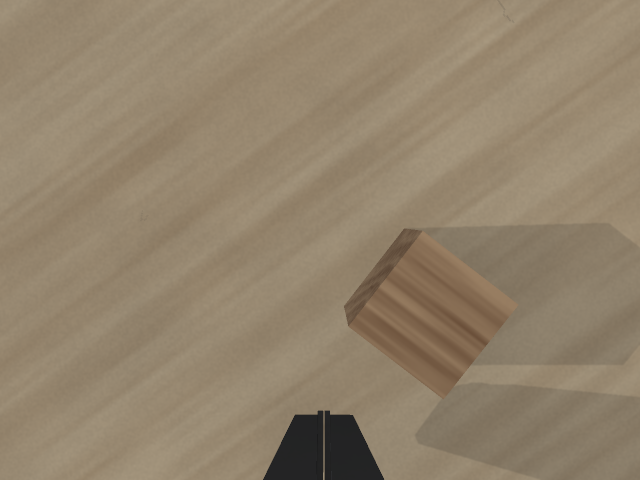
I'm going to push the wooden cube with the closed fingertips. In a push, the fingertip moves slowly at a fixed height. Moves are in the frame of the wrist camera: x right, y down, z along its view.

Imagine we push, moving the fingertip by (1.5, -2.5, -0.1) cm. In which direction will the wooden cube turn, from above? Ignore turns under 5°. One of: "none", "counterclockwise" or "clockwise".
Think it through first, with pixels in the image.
The push goes from (323, 438) to (404, 302).
In the image, it goes mostly up.
The center of mass is at (421, 305). Projected to the push's height, it's at (425, 308).
The push's line passes left of the center of mass.
Pushing up, left of the center of mass, turns it clockwise.
Answer: clockwise
